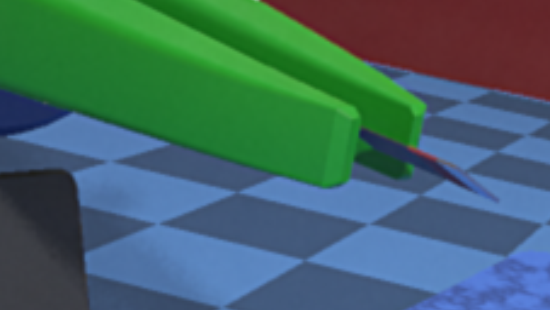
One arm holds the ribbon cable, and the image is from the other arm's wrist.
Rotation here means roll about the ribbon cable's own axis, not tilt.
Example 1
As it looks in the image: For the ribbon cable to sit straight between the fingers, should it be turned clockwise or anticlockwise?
Anticlockwise

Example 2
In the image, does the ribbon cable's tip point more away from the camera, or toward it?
Toward
